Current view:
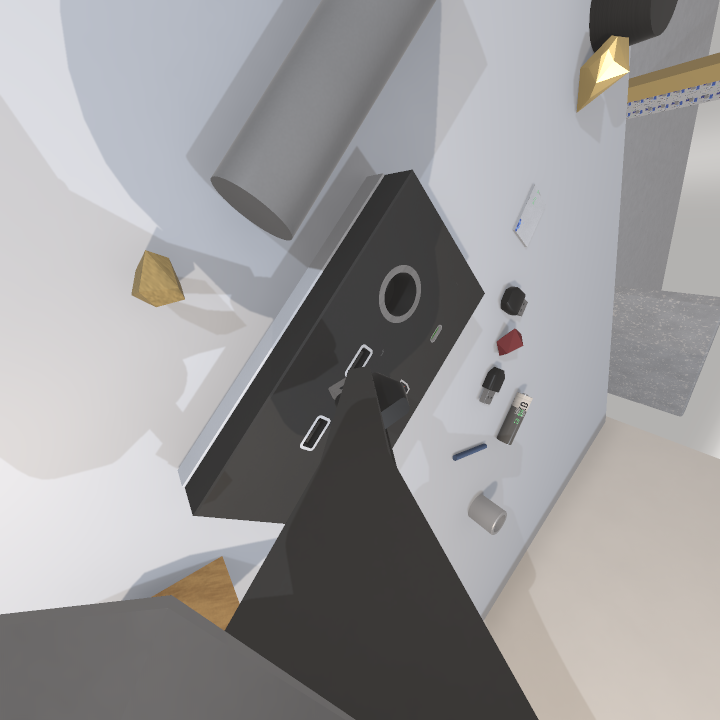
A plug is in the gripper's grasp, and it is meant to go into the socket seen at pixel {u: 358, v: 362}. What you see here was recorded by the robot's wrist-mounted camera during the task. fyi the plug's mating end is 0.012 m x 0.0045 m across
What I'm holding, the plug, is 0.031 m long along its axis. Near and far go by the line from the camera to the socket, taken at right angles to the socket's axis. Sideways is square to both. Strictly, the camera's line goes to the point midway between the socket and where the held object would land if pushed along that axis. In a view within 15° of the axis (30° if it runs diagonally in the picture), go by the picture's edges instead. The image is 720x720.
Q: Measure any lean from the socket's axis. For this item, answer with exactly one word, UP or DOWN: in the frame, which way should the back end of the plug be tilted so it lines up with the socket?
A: DOWN
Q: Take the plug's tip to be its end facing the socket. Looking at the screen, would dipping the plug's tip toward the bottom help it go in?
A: No
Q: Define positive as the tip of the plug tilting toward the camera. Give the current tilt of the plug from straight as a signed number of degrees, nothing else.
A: -11.9
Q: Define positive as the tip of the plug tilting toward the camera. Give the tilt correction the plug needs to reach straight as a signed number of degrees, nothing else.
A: 11.9
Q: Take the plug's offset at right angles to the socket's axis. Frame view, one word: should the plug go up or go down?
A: up
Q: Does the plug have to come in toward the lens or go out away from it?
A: out
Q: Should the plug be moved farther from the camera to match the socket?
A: Yes
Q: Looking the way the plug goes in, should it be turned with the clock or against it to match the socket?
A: Against it
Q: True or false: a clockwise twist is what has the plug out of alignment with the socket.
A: True
